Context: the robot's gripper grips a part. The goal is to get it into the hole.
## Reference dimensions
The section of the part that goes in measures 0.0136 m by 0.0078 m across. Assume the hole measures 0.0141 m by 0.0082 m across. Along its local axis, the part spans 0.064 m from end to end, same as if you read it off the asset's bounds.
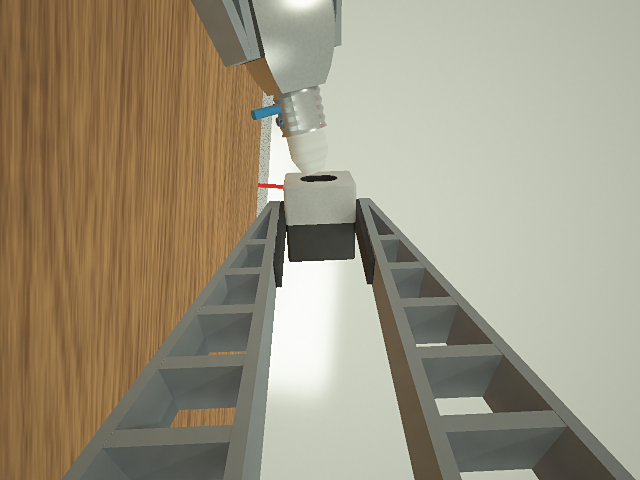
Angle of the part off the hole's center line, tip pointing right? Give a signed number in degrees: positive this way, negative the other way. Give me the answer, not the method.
10.2
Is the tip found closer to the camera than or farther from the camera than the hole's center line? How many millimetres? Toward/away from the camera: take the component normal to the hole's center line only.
13.4 mm closer
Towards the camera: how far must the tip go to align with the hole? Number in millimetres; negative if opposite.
-13.4
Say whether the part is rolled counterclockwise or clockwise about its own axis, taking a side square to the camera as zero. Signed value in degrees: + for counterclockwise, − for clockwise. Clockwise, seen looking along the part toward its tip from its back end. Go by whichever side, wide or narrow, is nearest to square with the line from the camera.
26.5
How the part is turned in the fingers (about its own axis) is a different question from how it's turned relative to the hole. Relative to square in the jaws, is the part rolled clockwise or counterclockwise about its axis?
clockwise
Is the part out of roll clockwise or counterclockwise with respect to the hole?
counterclockwise
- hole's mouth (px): (318, 178)
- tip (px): (313, 171)
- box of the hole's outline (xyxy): [301, 175, 336, 181]
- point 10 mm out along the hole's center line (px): (318, 152)
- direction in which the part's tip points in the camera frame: [0.20, 0.88, 0.43]
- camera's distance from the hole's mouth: 13.4 cm
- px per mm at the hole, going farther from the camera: 0.7
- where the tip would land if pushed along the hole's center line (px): (314, 188)
